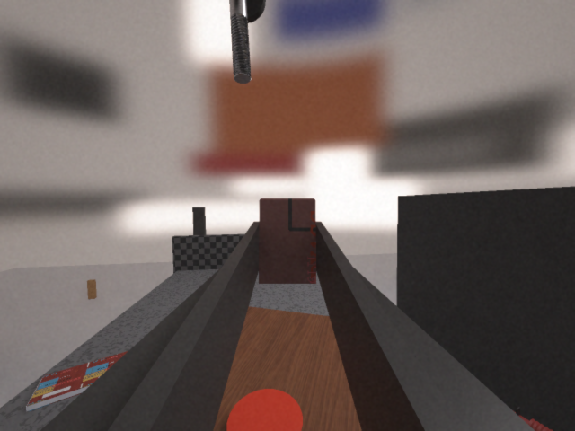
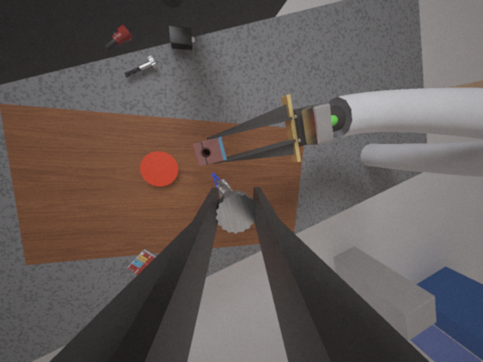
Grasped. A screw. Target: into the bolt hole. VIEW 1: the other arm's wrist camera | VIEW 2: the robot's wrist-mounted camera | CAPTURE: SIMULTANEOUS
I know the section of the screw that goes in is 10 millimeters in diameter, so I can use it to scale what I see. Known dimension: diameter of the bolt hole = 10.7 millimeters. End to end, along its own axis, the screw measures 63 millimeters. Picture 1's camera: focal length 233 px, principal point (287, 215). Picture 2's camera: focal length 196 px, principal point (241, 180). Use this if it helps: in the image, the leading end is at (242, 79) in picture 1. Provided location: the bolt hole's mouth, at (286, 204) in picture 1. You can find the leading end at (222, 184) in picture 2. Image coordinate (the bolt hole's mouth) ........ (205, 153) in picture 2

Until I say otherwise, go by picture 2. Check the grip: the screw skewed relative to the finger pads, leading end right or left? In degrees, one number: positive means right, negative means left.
-12
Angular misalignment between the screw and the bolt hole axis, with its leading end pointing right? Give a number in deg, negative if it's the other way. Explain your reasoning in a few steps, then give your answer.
Leading end at (222, 184)
50 mm back along its center line: (233, 205)
If it were straight, that would be at (224, 203)
The difference has a component of 8.6 px right
At about 1.61 px/mm, that's 8.6 / 1.61 = 5.3 mm
Its rear end leans asin(5.3 / 50) = 6° that way, so its leading end points left
Final answer: -6
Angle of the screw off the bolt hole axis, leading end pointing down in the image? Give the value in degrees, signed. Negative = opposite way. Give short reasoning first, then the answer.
Leading end at (222, 184)
50 mm back along its center line: (233, 205)
If it were straight, that would be at (224, 203)
The difference has a component of 2.6 px down in the image
At about 1.53 px/mm, that's 2.6 / 1.53 = 1.7 mm
Its rear end leans asin(1.7 / 50) = 2° that way, so its leading end points up in the image
Final answer: -2
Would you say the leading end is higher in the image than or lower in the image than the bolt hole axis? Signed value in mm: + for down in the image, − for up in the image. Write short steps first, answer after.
Leading end at (222, 184), bolt hole at (205, 153)
Gap along the axis ≈ 70.0 mm
Pushed straight in, it lands at (220, 171)
Its miss has a component of 18.2 px down in the image
Scale that way ≈ 0.83 px/mm
Offset = 18.2 / 0.83 = 21.9 mm
Final answer: 21.9
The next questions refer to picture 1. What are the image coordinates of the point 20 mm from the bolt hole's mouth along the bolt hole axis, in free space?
(286, 170)
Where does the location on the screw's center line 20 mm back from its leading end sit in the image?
(240, 43)
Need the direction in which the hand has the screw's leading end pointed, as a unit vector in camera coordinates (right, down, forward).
[0.06, 1.00, 0.01]
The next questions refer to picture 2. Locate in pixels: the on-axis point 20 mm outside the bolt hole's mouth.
(205, 154)
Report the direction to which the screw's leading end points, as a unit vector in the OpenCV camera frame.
[-0.23, -0.24, 0.94]
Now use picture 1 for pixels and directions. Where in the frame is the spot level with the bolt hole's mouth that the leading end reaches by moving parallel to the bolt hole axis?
(240, 201)
